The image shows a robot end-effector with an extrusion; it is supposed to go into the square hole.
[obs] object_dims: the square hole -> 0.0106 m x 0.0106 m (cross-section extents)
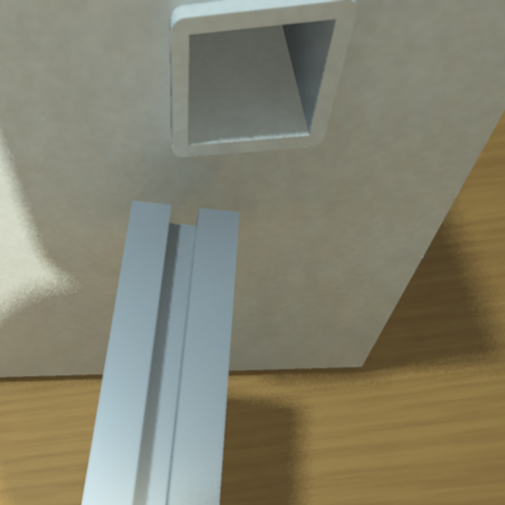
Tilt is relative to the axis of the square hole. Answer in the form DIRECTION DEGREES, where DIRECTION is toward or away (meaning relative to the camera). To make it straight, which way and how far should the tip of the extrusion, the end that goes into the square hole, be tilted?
away 5
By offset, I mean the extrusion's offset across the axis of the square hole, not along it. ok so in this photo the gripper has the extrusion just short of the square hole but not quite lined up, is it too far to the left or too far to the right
too far to the left
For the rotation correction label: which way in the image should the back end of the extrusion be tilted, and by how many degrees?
Right, 9°
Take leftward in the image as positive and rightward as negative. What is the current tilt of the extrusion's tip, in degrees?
-9°
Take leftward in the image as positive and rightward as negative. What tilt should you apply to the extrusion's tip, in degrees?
9°
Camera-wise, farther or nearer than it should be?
Farther
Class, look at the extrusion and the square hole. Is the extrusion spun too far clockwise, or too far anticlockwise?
clockwise
